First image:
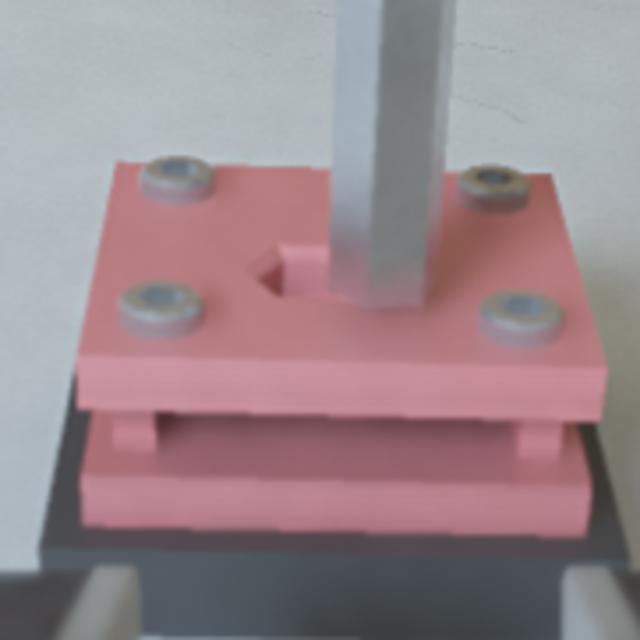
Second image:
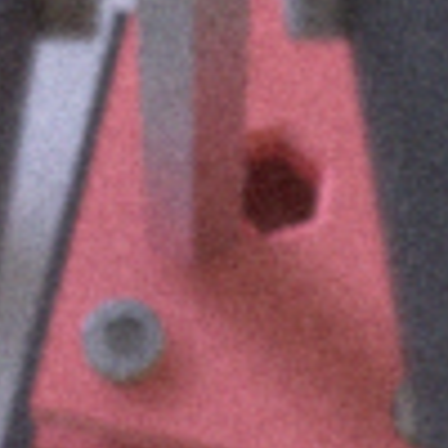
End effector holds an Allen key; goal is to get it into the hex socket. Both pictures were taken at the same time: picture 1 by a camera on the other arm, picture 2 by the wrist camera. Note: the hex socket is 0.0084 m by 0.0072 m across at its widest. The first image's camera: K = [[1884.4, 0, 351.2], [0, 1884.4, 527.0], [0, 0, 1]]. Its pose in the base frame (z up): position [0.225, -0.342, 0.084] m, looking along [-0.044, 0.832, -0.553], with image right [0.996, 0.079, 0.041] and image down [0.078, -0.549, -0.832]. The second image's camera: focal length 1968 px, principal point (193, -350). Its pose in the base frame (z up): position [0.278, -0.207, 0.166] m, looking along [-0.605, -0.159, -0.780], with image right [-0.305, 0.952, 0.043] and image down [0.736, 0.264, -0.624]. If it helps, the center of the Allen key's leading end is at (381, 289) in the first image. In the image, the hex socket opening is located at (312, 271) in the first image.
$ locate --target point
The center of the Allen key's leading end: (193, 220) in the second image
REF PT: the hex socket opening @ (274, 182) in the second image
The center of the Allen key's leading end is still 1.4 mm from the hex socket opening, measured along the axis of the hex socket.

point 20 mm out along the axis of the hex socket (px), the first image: (320, 8)
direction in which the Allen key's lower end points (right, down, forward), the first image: [-0.04, 0.81, 0.59]
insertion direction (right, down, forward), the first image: [-0.04, 0.83, 0.55]
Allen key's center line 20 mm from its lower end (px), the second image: (193, 98)
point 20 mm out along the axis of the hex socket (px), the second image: (296, 62)
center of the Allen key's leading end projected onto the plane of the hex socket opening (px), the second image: (192, 227)
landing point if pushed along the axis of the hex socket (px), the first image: (380, 306)

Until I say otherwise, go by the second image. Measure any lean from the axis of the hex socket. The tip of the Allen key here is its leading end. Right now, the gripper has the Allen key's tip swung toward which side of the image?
Right

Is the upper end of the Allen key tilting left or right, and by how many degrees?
Left, 2.5 degrees

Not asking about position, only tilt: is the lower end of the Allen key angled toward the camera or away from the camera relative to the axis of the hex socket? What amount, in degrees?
toward, 0.3°

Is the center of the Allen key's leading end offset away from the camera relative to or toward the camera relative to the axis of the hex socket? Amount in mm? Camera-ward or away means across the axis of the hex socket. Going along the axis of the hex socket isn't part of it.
toward, 4.7 mm

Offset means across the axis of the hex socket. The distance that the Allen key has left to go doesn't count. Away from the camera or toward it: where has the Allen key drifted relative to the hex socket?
Toward it

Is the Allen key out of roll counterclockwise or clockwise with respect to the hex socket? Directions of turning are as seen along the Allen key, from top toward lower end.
counterclockwise

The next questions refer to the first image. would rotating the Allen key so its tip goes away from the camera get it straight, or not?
no

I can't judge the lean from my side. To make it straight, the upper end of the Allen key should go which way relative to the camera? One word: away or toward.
away
